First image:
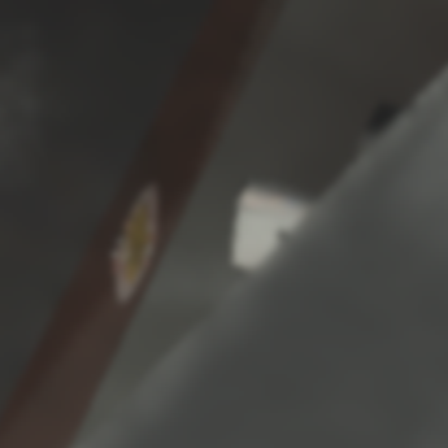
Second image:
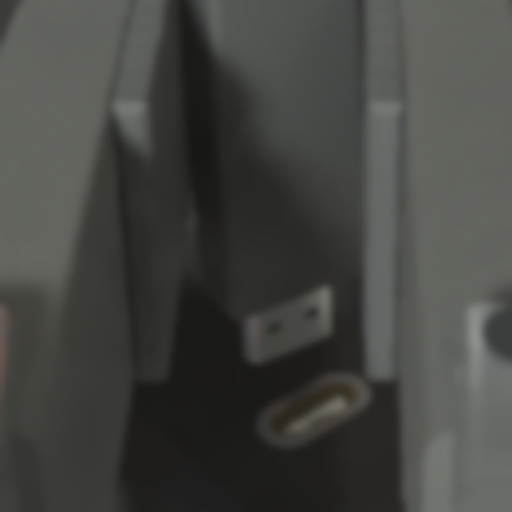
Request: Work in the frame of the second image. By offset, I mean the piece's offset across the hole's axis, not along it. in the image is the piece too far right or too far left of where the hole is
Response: too far left
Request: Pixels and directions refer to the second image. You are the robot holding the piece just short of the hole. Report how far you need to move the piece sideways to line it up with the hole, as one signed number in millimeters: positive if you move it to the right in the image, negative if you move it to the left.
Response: +2.2 mm
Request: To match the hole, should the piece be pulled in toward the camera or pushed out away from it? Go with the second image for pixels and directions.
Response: Pulled in
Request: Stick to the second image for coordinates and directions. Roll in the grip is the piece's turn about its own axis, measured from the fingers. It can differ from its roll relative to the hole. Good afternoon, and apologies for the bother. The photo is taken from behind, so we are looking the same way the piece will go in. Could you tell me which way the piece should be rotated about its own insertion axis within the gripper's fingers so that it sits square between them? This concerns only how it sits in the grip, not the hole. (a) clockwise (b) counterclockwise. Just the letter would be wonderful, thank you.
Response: a
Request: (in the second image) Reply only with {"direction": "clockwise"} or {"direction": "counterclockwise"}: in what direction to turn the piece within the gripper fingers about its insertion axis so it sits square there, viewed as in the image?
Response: {"direction": "clockwise"}
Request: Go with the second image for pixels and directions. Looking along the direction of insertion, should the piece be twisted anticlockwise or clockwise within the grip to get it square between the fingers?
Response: clockwise
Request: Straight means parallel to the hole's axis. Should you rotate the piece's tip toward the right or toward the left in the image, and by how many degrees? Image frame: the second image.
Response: Toward the left, 2°
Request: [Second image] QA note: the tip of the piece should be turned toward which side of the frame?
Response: Left
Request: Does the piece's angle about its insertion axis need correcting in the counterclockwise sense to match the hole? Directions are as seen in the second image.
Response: Yes.
